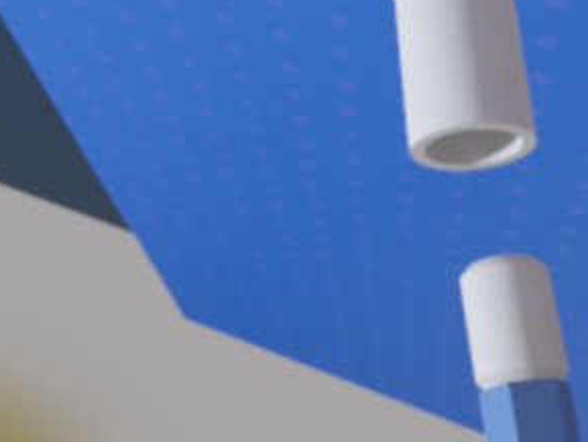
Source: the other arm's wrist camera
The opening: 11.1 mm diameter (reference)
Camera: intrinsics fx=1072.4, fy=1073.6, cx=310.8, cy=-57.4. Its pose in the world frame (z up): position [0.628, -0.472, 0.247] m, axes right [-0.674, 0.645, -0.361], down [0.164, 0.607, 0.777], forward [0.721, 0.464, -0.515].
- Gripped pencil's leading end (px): [502, 265]
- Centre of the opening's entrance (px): [472, 147]
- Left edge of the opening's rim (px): [423, 152]
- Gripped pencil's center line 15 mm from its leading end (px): [529, 415]
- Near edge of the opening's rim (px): [470, 129]
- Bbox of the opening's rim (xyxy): [423, 128, 522, 165]
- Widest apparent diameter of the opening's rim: 99 px
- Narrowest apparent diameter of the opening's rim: 35 px
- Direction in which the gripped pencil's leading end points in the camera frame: [-0.08, -0.83, 0.55]
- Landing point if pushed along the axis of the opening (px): [487, 150]
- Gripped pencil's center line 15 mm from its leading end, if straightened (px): [522, 416]
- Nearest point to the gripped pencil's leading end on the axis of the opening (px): [487, 263]
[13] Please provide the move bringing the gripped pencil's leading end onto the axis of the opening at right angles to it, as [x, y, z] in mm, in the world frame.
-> [0.5, -1.8, 0.7]
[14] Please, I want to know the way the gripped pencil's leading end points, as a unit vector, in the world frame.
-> [0.31, -0.30, -0.90]
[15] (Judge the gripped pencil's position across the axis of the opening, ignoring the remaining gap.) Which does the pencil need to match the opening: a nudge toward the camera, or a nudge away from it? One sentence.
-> It needs a nudge toward the camera.
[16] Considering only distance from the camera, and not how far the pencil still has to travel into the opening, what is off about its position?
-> It is too far from the camera
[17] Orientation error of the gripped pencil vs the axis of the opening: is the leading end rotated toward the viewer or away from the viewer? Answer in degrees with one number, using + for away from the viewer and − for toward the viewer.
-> 1
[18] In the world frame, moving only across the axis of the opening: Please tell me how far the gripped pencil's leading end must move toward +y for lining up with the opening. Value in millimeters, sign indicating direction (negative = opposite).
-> -1.8
